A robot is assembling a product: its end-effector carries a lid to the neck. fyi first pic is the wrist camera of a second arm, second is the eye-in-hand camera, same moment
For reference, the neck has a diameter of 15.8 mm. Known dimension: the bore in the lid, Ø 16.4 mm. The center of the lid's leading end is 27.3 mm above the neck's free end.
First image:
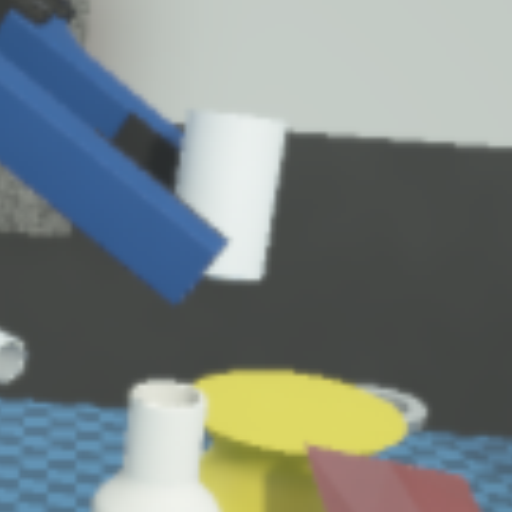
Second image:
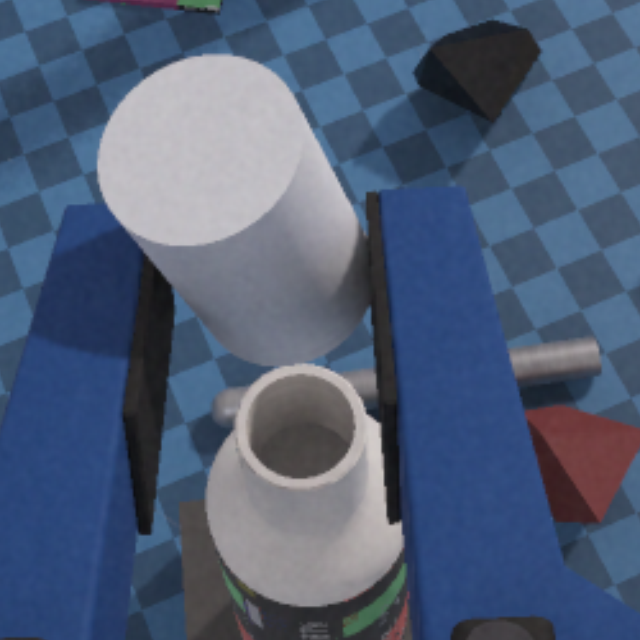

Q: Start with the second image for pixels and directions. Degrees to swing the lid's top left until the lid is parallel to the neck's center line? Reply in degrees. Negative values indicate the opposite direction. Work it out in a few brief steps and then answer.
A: Bottom at (287, 281)
30 mm back along its center line: (201, 150)
If it were straight, that would be at (270, 136)
The difference has a component of 70.8 px left
At about 11.18 px/mm, that's 70.8 / 11.18 = 6.3 mm
Its top leans asin(6.3 / 30) = 12° that way, so its bottom points right
So: -12
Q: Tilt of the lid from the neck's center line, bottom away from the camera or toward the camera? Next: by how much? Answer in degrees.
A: 0°
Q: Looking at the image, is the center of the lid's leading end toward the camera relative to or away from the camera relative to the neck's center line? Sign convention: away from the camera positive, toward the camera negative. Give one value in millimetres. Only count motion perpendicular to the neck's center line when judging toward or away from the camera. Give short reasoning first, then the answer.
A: The second image: bottom at (287, 281), neck at (300, 425)
The first image: bottom at (212, 272), neck at (169, 394)
Let g be the gap along the axis, d the offset away from the second image's camera, and s the offset to the right in the second image
s ≈ 0.4 mm
In the second image it looks 15.0 mm out along the axis: 0.35 g + 0.94 d = 15.0
In the first image it looks 25.0 mm out along the axis: 0.94 g - 0.07 d - 0.35 s = 25.0
Solving: g = 27.2 mm, d = 5.8 mm
So: +5.8
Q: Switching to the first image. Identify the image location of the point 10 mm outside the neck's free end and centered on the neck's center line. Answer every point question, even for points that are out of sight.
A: (174, 349)
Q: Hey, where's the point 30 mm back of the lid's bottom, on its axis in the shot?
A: (236, 119)
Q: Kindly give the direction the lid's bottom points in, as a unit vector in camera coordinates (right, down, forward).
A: [-0.13, 0.97, 0.20]
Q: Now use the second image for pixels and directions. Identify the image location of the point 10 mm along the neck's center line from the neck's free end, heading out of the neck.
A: (296, 394)
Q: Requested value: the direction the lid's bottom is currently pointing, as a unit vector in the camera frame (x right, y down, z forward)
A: [0.26, 0.47, 0.84]
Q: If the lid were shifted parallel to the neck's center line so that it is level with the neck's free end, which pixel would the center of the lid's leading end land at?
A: (298, 378)
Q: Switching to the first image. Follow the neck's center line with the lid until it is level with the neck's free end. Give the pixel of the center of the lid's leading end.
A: (196, 400)
